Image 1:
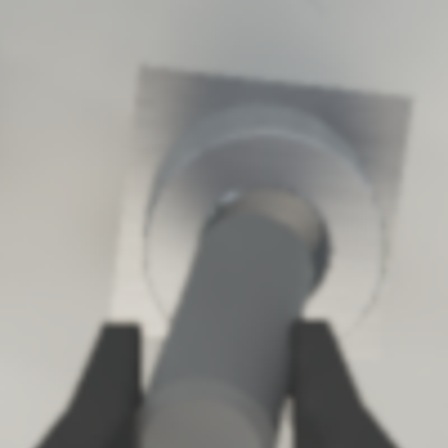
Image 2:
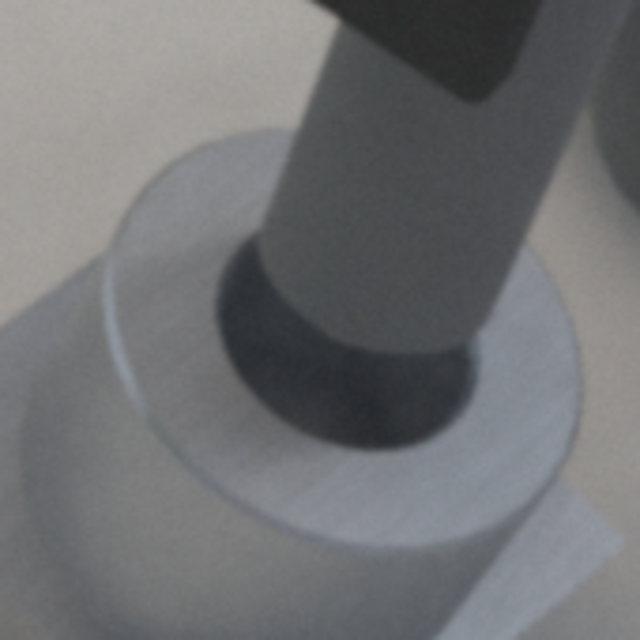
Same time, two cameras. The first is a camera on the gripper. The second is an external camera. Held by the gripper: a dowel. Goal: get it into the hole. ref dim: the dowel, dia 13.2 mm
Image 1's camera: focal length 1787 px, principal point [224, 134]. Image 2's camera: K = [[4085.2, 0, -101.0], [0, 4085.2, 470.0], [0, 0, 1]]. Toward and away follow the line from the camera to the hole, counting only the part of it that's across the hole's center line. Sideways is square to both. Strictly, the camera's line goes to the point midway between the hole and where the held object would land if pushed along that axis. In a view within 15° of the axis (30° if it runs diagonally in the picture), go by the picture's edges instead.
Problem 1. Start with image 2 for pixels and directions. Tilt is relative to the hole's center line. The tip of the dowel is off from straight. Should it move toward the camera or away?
away
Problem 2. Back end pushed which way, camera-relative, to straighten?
Toward the camera.
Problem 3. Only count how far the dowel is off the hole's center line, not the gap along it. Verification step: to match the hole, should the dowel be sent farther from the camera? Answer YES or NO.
NO
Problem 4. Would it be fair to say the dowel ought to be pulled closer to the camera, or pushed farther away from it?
pulled
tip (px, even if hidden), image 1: [253, 263]
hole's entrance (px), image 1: [264, 251]
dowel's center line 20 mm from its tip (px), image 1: [230, 346]
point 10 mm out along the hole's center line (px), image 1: [268, 275]
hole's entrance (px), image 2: [348, 331]
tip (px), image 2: [370, 281]
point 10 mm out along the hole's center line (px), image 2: [414, 229]
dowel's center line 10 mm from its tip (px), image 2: [427, 145]
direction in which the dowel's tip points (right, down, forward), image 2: [-0.21, 0.67, 0.71]
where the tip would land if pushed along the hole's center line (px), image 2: [352, 310]
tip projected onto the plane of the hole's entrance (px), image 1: [253, 257]
